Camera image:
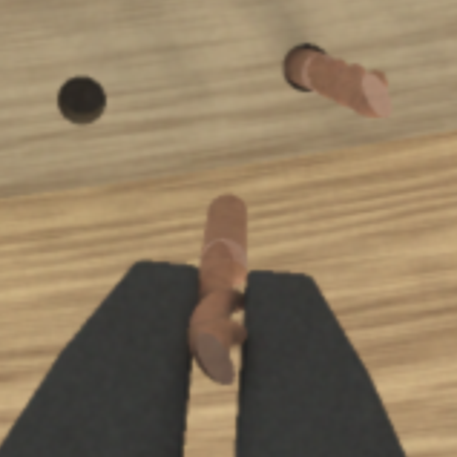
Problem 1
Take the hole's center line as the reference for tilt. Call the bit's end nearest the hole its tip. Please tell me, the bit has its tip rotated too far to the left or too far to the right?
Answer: Too far to the right.
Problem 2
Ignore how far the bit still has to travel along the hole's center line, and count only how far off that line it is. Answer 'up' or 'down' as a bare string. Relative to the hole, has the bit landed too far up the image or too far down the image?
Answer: down
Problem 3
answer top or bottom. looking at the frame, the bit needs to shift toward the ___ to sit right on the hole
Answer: top
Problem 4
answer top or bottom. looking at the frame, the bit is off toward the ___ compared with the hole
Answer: bottom
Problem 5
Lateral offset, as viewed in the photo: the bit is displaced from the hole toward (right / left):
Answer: Right
